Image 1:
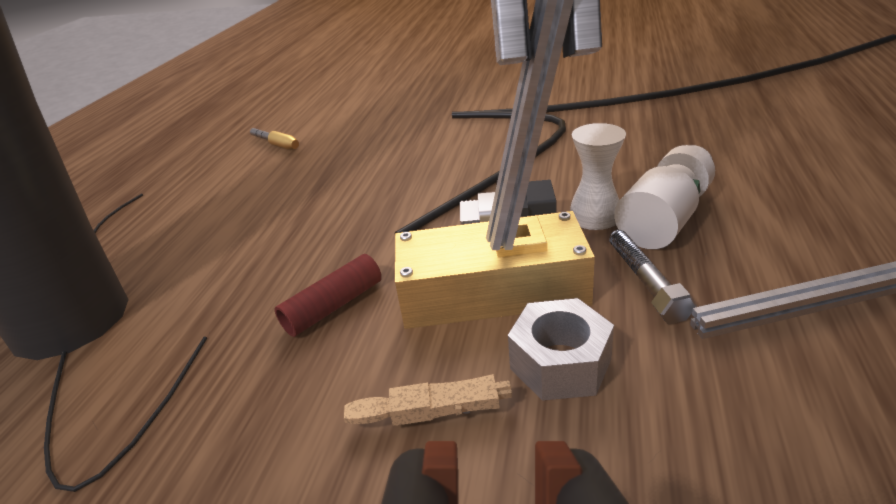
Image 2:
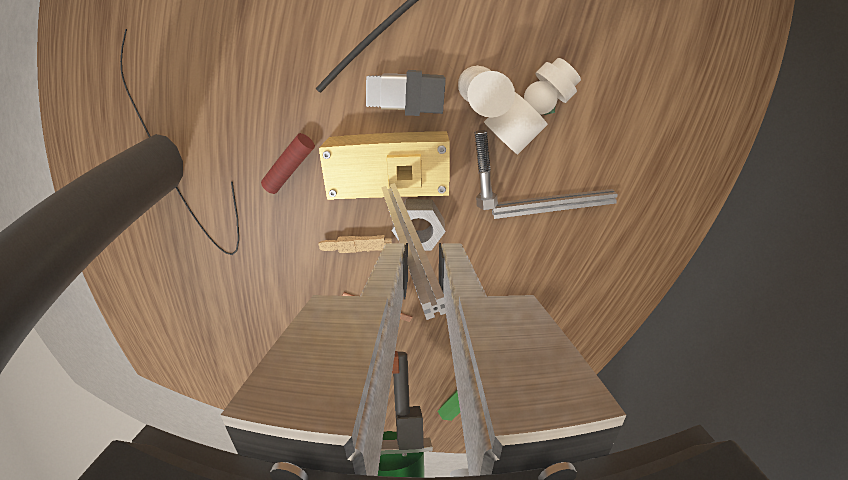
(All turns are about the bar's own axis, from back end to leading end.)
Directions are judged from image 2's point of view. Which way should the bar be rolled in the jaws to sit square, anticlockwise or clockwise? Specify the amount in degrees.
Clockwise, 12 degrees
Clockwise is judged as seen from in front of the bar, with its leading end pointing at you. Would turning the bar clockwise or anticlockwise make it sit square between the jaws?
Anticlockwise
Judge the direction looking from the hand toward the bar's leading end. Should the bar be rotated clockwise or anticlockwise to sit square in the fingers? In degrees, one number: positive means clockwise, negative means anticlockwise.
+12
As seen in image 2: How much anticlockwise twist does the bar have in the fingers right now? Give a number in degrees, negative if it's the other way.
+12
